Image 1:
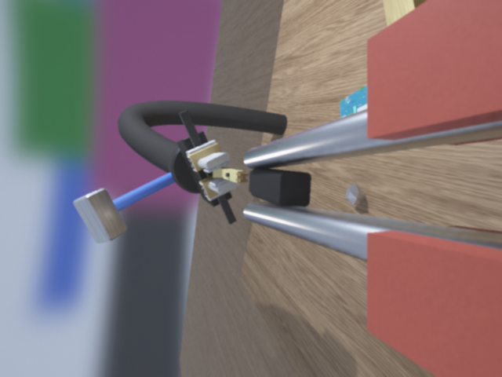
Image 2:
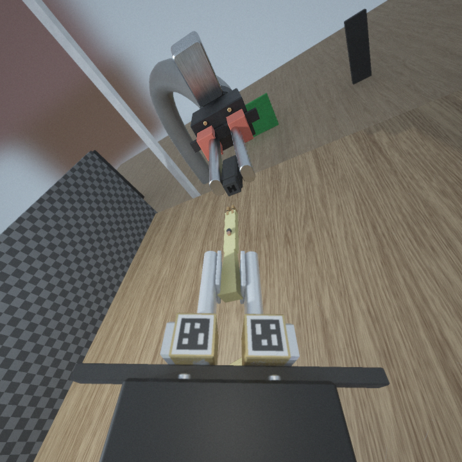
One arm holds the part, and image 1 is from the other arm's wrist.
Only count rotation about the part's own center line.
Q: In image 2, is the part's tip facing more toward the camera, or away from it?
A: Away
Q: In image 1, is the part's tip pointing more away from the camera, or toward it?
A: Toward
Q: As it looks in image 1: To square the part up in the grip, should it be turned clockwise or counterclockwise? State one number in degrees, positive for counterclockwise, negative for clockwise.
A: 25.8
